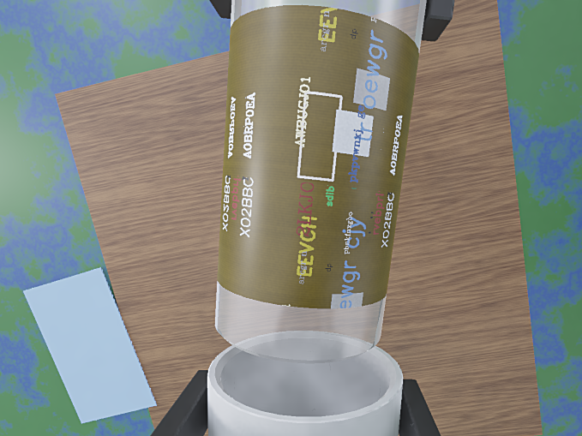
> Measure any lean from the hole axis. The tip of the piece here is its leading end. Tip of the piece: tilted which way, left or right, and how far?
3.3° to the left
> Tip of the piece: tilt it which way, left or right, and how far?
3.3° to the right
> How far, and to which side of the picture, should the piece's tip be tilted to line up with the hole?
3.3° to the right
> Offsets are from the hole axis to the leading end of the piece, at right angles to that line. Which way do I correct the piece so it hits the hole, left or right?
right
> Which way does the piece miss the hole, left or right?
left
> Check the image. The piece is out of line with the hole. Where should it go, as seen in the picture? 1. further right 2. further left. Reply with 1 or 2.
1
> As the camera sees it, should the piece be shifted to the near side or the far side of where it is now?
the near side
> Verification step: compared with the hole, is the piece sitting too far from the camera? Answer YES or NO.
YES
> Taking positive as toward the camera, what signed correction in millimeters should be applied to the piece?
+3.4 mm
